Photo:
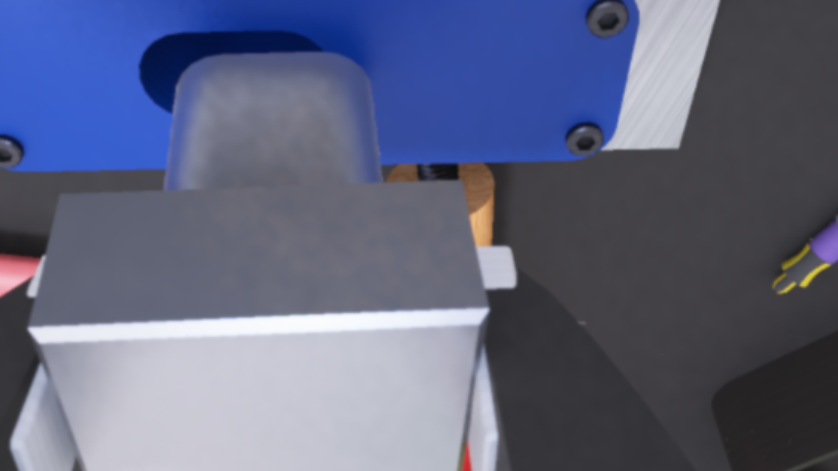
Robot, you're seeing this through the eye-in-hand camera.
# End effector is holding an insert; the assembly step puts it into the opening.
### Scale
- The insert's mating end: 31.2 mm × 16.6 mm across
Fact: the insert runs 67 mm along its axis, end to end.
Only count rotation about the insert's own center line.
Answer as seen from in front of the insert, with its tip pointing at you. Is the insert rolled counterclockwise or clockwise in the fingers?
counterclockwise

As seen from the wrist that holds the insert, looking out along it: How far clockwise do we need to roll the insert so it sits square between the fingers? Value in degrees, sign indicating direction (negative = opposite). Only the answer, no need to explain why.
-1.9
